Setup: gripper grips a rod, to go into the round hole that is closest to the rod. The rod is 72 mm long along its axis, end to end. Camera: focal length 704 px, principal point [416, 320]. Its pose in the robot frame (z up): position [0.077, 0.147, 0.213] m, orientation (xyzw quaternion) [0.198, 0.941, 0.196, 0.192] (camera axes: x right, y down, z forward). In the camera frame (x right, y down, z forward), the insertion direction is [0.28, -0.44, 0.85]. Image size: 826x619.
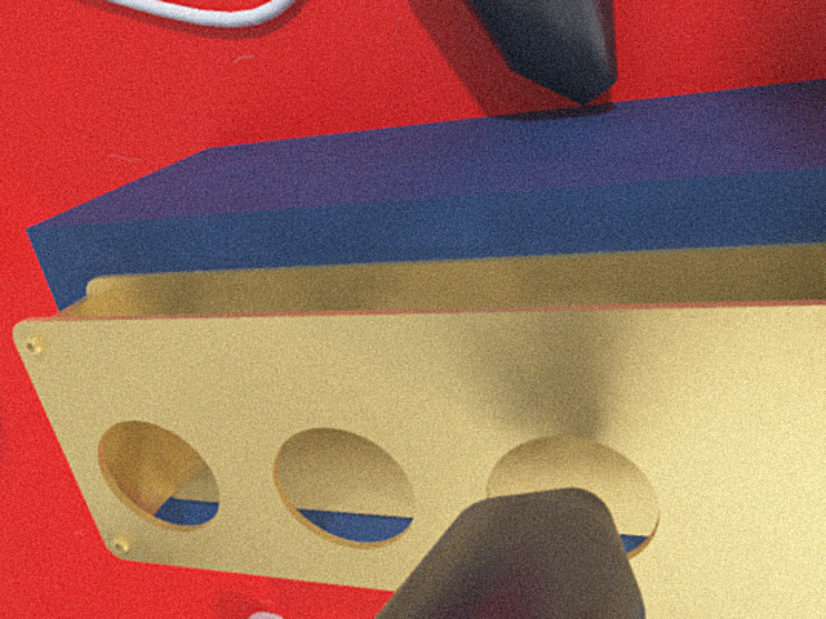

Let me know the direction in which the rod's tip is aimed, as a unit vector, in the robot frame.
[-0.20, 0.16, -0.97]
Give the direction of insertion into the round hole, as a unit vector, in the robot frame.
[0.00, 0.00, -1.00]
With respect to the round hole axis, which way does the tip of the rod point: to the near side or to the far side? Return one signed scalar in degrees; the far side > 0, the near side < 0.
3
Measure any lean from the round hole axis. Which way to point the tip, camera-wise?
Toward the camera.
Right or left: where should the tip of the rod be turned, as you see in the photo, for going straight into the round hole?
left
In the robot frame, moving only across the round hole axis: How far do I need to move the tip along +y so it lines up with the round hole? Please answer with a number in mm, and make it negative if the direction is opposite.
5.7
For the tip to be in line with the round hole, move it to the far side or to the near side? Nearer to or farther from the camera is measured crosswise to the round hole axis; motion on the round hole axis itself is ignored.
Far side
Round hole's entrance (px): [569, 506]
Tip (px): [581, 515]
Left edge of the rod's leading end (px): [550, 504]
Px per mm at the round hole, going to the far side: 4.1
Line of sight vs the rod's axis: 41°
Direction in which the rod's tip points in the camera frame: [0.52, -0.35, 0.78]
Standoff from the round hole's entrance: 10.3 mm
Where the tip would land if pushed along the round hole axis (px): [585, 476]
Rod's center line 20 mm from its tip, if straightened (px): [569, 610]
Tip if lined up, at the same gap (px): [564, 546]
